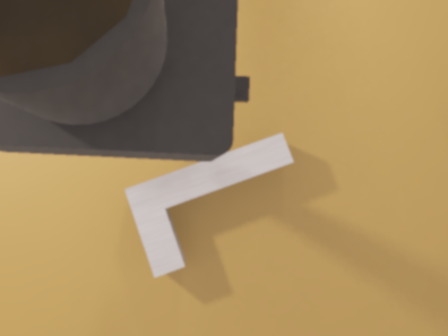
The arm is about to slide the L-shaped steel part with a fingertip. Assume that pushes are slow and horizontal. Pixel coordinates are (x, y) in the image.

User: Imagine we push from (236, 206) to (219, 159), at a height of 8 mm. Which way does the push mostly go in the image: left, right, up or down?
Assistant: up

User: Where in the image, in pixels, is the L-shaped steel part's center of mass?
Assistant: (196, 192)

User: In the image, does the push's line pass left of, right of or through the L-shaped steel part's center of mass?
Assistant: Right of it

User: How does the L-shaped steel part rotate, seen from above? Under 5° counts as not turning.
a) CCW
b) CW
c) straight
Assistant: a
